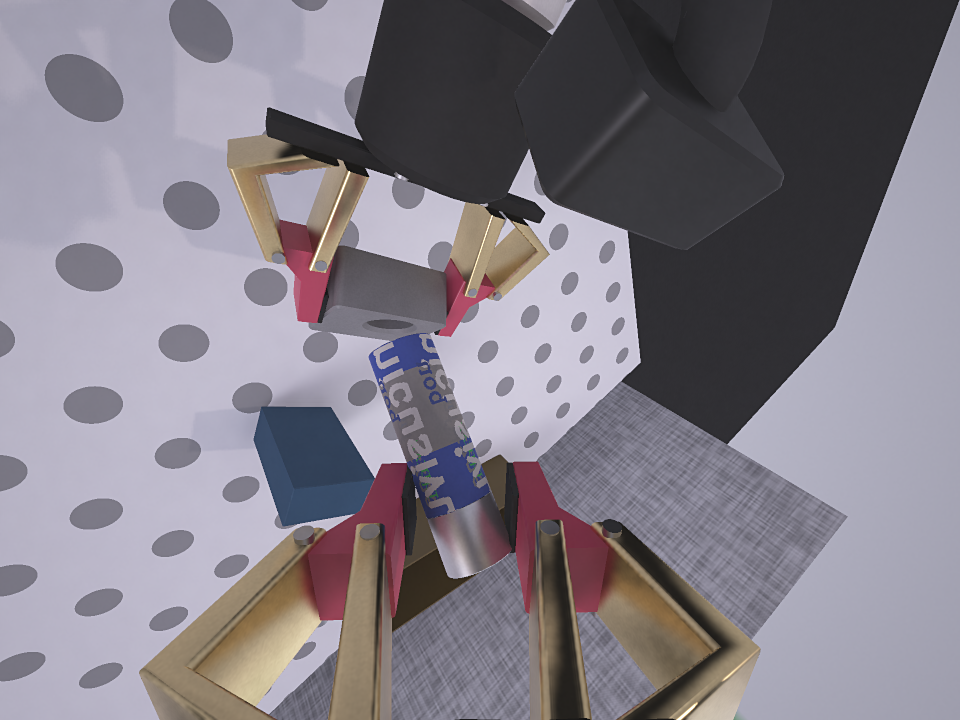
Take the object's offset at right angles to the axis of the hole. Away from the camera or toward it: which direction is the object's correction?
Away from the camera.
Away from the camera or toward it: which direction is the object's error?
Toward the camera.
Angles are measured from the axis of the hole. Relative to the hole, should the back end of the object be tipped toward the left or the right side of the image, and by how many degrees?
Toward the left side, 21.1 degrees
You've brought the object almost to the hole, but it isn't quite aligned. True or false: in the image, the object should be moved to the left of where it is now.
True
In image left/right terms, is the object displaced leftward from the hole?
No
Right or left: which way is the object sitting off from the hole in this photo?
right
